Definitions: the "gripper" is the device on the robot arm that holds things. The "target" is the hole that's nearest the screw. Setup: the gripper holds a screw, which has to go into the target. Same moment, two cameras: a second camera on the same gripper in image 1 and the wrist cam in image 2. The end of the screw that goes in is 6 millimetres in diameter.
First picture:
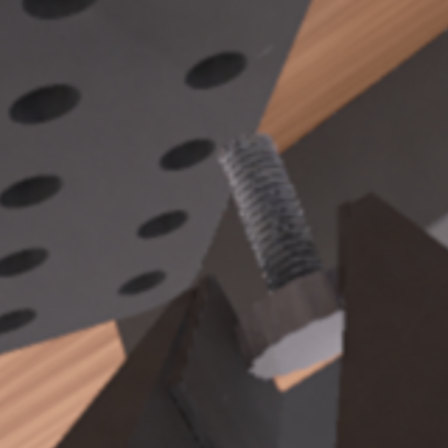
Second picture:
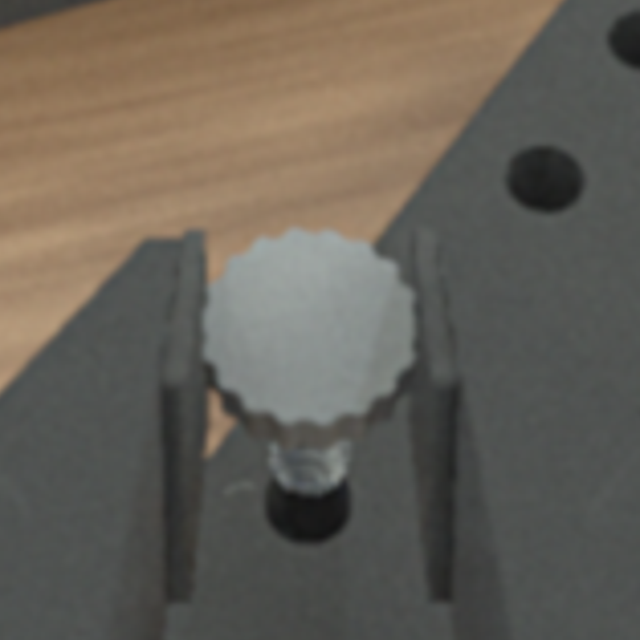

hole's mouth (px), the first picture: [216, 70]
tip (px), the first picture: [245, 147]
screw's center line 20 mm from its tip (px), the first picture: [314, 324]
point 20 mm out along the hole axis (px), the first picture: [280, 232]
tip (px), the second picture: [308, 457]
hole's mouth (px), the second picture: [308, 502]
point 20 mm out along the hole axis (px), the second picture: [308, 392]
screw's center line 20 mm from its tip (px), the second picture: [309, 336]
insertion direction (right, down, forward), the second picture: [0.00, 0.57, 0.82]
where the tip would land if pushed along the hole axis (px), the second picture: [308, 509]
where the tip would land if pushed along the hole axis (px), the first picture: [214, 69]

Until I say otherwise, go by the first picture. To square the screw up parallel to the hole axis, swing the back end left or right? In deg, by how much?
right, 0.1°

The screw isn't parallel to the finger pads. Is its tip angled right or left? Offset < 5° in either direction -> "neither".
neither
